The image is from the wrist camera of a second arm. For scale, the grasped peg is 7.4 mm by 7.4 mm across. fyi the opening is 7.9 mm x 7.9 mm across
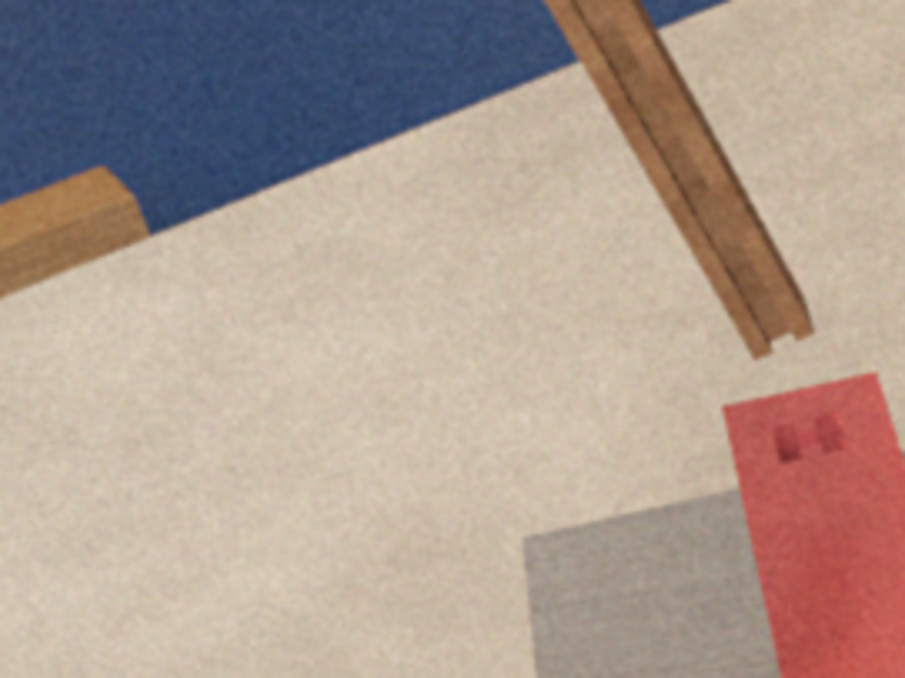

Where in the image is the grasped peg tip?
[780, 329]
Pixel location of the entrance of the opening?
[808, 437]
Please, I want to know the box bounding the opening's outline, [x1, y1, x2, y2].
[772, 413, 846, 462]
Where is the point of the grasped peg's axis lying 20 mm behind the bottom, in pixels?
[701, 190]
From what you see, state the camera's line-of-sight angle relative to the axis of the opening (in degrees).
56
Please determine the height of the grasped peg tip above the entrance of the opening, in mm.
16
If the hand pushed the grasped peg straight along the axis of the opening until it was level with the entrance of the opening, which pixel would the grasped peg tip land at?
[805, 443]
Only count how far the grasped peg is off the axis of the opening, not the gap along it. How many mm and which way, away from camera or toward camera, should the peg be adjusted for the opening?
1 mm away from the camera.
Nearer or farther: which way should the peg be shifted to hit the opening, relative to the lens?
Farther
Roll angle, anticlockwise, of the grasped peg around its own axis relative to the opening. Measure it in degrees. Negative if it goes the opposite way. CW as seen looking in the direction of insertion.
-1
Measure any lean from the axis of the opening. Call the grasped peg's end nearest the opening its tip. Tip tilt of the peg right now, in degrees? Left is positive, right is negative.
-14°
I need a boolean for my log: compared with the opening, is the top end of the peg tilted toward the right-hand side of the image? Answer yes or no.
no
